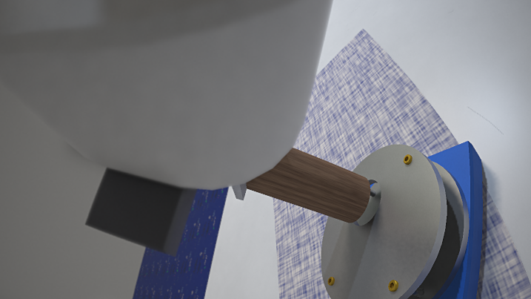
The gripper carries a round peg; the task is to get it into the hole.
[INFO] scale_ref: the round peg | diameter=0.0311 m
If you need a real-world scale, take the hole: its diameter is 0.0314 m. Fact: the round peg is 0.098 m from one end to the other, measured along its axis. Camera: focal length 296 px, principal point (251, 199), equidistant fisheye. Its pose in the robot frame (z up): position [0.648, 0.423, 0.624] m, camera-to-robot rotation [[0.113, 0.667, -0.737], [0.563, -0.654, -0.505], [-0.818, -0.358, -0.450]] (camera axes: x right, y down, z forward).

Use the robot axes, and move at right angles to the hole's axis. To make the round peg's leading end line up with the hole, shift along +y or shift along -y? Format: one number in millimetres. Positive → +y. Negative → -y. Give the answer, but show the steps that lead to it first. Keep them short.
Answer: Move toward the bottom of the picture ≈ -0.7 mm, along [0.47, -0.88, -0.09]
Move to the far side ≈ -1.1 mm, along [-0.87, -0.45, -0.21]
y: -0.7 × -0.88 + -1.1 × -0.45 = 1.1 mm
So: 1.1
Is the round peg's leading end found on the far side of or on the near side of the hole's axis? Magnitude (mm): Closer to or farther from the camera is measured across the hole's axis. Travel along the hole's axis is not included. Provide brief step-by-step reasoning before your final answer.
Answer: Leading end at (355, 199), hole at (364, 202)
Gap along the axis ≈ 7.0 mm
Pushed straight in, it lands at (363, 203)
Its miss has a component of 0.9 px to the far side
Scale that way ≈ 0.87 px/mm
Offset = 0.9 / 0.87 = 1.0 mm
So: 1.0 mm to the far side
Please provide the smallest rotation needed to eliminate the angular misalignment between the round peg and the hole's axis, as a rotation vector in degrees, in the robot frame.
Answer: [-2, 1, 0]
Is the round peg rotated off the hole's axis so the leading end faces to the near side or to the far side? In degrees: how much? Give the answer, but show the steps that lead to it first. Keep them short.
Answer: If it were straight, the round peg would be seen about 57° from end-on
It's seen about 59° from end-on
Its tail end leans 59 - 57 = 2° to the far side, so its leading end points to the near side
So: 2° to the near side
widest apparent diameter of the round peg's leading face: 48 px
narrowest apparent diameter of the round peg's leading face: 25 px
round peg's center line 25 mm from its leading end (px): (322, 187)
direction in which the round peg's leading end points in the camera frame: [0.93, 0.30, 0.21]
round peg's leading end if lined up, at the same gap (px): (356, 198)
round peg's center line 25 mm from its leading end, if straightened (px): (323, 186)
